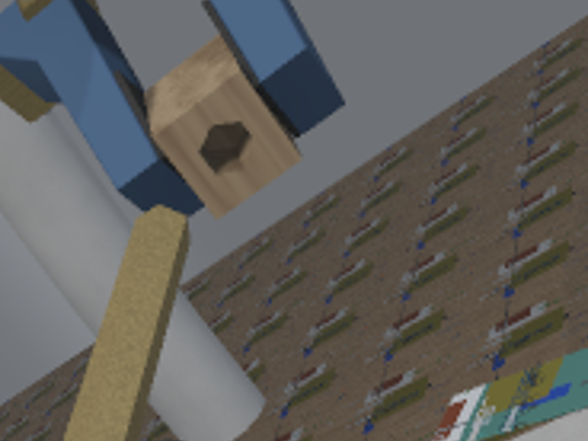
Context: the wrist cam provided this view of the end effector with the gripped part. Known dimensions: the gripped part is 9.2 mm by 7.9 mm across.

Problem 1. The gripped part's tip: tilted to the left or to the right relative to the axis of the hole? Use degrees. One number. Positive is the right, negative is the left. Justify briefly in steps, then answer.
Tip at (164, 227)
30 mm back along its center line: (126, 354)
If it were straight, that would be at (180, 320)
The difference has a component of 63.0 px to the left
At about 7.37 px/mm, that's 63.0 / 7.37 = 8.5 mm
Its rear end leans asin(8.5 / 30) = 16° that way, so its tip points to the right
Final answer: 16

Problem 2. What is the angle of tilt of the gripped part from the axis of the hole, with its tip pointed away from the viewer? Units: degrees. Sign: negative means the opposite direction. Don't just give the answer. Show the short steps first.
Tip at (164, 227)
30 mm back along its center line: (126, 354)
If it were straight, that would be at (180, 320)
The difference has a component of 24.7 px away from the viewer
At about 6.45 px/mm, that's 24.7 / 6.45 = 3.8 mm
Its rear end leans asin(3.8 / 30) = 7° that way, so its tip points toward the viewer
Final answer: -7

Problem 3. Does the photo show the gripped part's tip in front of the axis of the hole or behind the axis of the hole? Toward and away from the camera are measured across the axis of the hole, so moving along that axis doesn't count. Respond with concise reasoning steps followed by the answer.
Tip at (164, 227), hole at (228, 148)
Gap along the axis ≈ 20.7 mm
Pushed straight in, it lands at (154, 177)
Its miss has a component of 7.1 px away from the viewer
Scale that way ≈ 5.68 px/mm
Offset = 7.1 / 5.68 = 1.2 mm
Final answer: Behind

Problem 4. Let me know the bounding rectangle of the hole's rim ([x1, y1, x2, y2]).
[200, 121, 255, 174]

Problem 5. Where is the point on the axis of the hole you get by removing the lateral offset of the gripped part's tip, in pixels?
(244, 196)
